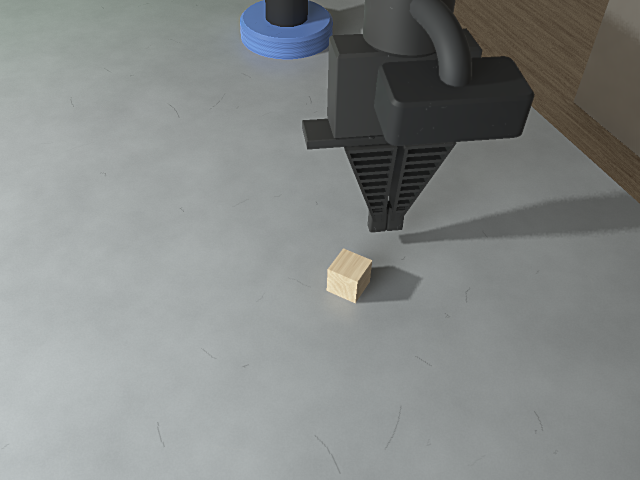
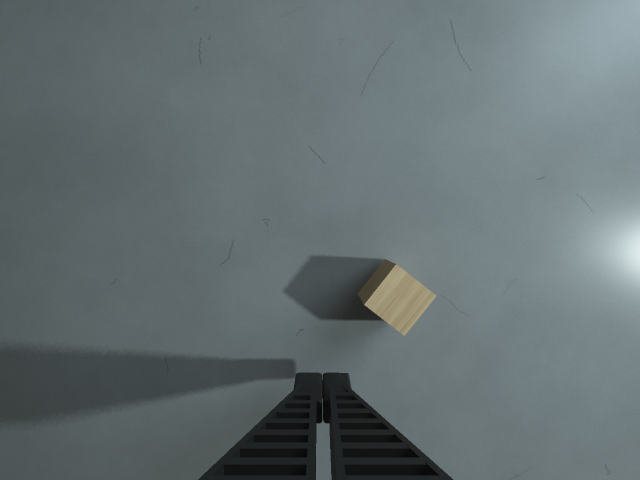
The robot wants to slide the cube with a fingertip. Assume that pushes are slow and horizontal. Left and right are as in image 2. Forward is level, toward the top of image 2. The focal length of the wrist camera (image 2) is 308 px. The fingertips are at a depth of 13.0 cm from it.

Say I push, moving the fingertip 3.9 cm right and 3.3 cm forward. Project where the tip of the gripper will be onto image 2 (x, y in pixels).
(414, 305)

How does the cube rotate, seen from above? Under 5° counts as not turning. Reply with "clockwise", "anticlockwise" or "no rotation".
anticlockwise
